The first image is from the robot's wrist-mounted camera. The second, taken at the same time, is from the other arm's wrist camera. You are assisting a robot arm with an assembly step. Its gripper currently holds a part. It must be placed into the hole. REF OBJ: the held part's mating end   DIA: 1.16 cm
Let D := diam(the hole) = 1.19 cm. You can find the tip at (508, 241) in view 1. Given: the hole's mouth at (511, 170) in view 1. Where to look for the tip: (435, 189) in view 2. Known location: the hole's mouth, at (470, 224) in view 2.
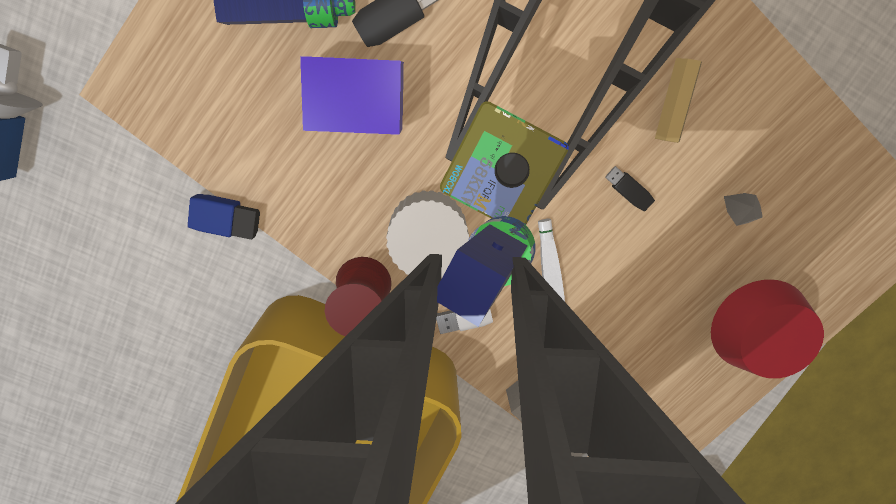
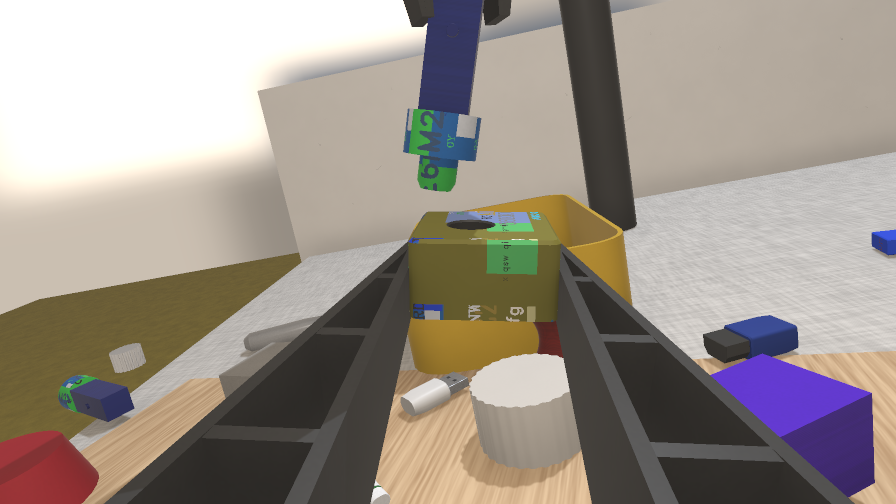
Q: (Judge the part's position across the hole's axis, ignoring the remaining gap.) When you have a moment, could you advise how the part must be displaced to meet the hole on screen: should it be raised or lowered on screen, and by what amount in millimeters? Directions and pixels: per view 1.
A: Raised, 25.6 mm
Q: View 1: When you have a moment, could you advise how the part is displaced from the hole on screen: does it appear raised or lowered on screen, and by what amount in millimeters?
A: Lowered, 25.6 mm
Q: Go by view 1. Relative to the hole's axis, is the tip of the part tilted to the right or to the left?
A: right
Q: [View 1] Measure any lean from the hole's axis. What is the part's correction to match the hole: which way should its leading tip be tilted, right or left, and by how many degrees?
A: Left, 8 degrees
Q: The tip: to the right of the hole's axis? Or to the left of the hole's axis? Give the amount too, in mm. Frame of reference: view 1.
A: 0.5 mm left
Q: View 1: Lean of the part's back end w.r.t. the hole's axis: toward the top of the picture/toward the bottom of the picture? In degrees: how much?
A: 0°
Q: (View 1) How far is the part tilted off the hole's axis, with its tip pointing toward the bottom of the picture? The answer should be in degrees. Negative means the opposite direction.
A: 0
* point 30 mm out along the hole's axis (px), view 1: (510, 176)
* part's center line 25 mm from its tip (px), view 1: (496, 255)
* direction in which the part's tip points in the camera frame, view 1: [0.27, -0.19, 0.94]
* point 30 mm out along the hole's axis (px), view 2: (471, 105)
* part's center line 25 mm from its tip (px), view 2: (445, 104)
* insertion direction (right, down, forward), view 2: [0.01, 0.97, 0.24]
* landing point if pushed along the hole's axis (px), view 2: (435, 208)
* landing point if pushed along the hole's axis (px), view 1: (508, 238)
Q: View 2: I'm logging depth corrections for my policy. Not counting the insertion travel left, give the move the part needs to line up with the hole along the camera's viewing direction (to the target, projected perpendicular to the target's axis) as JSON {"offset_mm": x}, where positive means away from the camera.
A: {"offset_mm": -23.6}
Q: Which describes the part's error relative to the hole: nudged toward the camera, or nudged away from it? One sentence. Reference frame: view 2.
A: It's nudged away from the camera.
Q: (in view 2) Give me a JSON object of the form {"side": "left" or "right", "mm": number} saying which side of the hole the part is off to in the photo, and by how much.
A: {"side": "left", "mm": 9.9}
